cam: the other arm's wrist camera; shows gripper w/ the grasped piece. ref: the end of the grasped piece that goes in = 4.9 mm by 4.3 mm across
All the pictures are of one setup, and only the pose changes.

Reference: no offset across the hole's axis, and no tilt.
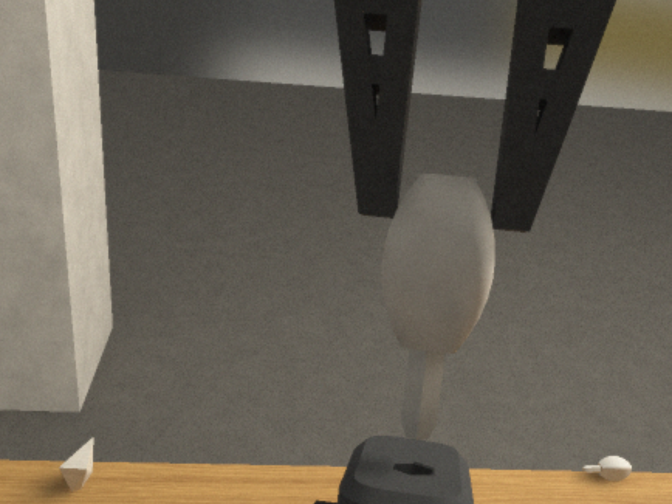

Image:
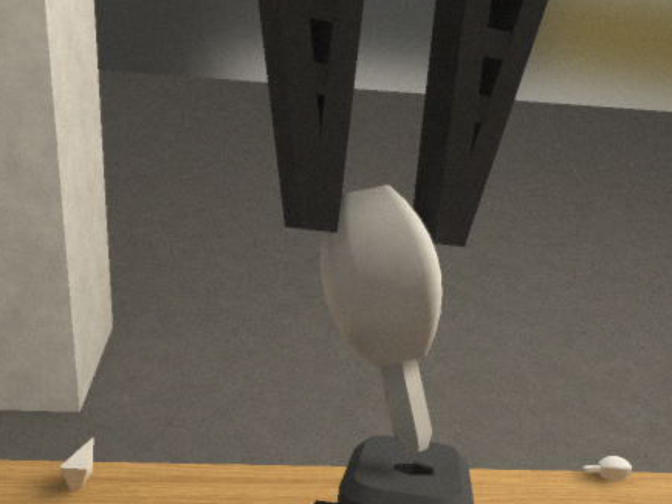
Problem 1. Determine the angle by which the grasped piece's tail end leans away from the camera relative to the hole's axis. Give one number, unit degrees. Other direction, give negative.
+2
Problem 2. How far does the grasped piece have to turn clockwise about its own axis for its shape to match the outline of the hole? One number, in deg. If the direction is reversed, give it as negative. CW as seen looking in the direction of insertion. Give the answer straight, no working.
+16

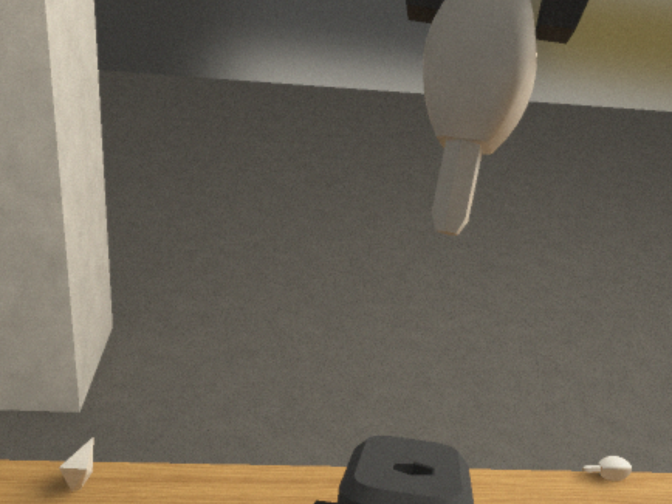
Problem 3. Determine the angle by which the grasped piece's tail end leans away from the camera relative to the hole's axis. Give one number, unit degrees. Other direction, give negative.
+6
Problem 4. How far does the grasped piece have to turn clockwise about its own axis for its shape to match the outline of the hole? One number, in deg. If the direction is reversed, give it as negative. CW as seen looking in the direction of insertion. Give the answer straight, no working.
-11

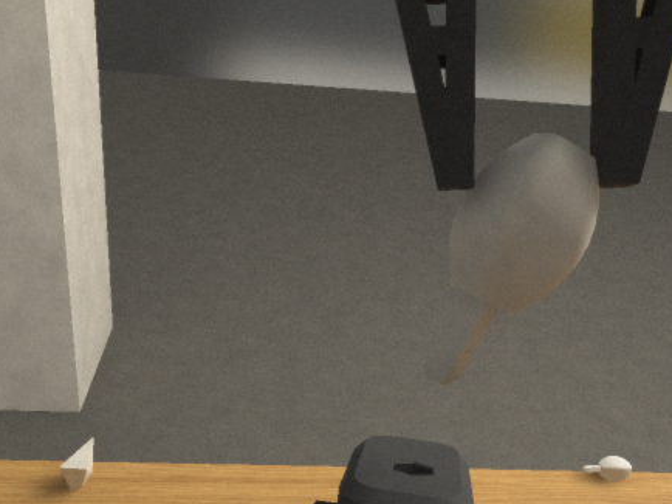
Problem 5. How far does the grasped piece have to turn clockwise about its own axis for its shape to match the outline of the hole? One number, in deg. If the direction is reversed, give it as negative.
+22

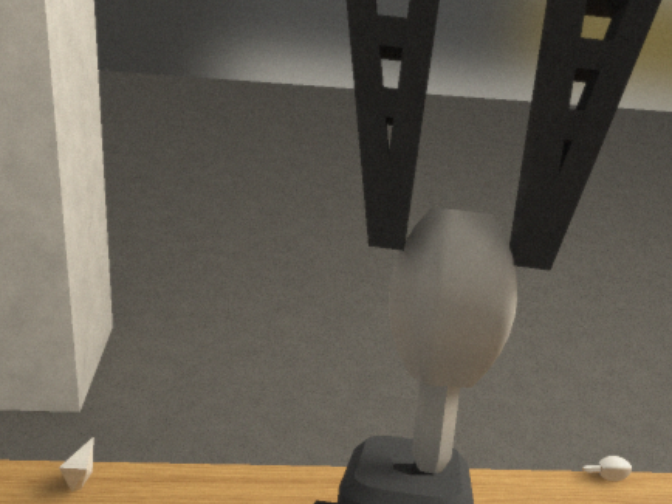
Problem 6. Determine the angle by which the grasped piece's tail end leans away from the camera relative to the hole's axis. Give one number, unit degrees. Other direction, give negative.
0
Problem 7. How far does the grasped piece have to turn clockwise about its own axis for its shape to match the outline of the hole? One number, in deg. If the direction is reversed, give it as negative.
+21

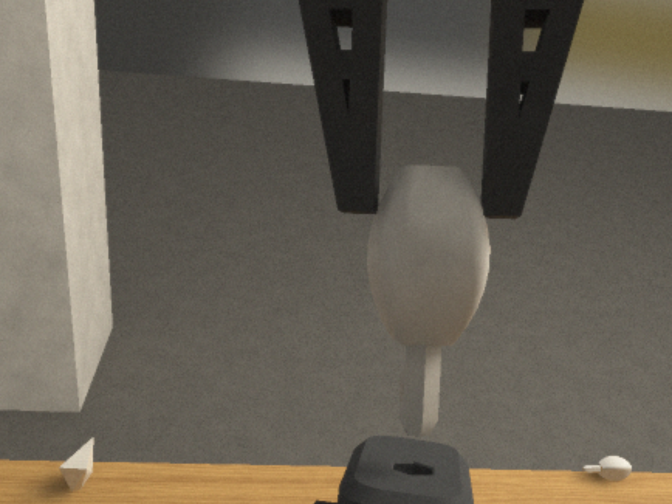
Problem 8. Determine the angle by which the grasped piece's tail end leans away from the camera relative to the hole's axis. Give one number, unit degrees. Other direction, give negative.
+1
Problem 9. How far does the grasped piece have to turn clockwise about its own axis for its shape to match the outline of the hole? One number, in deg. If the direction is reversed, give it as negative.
+14
